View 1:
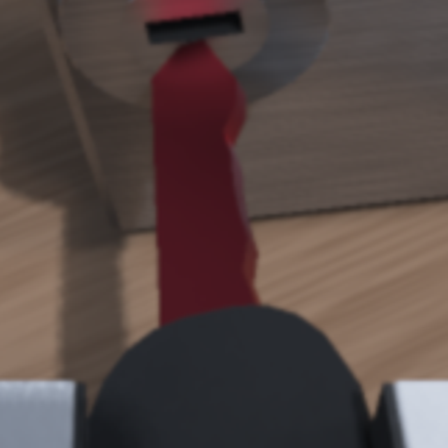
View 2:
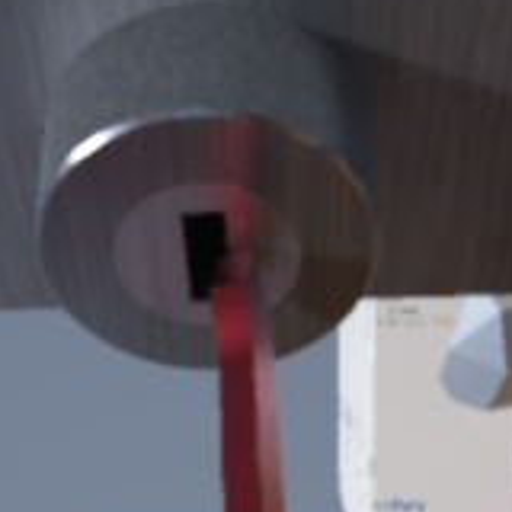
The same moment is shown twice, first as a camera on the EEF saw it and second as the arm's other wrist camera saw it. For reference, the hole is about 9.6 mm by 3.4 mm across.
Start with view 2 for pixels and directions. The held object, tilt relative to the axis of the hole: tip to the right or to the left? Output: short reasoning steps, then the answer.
Tip at [239, 266]
20 mm back along its center line: [251, 475]
If it were straight, that would be at [237, 477]
The difference has a component of 14.1 px to the right
At about 13.78 px/mm, that's 14.1 / 13.78 = 1.0 mm
Its back end leans asin(1.0 / 20) = 3° that way, so its tip points to the left
=> left
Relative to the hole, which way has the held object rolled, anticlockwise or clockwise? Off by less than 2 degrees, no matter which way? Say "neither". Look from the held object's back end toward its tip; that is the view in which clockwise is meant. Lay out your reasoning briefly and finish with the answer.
Across its tip, its midline runs from [222, 271] to [255, 262]
Matched to the hole, that would run from [221, 268] to [256, 265]
So it's rolled about 13° anticlockwise
=> anticlockwise
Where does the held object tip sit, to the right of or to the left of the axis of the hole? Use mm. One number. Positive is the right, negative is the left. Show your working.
Tip at [239, 266], hole at [207, 258]
Gap along the axis ≈ 0.7 mm
Pushed straight in, it lands at [239, 260]
Its miss has a component of 32.1 px to the right
Scale that way ≈ 12.61 px/mm
Offset = 32.1 / 12.61 = 2.5 mm
=> 2.5
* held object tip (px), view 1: [196, 50]
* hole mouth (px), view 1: [194, 27]
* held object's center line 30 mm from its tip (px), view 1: [219, 359]
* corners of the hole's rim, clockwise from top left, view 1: [143, 21], [240, 9], [244, 33], [149, 45]
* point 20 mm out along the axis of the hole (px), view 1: [205, 207]
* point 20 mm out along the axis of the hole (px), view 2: [202, 467]
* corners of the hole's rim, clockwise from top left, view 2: [180, 212], [225, 210], [231, 301], [190, 302]
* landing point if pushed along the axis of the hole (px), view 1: [195, 44]
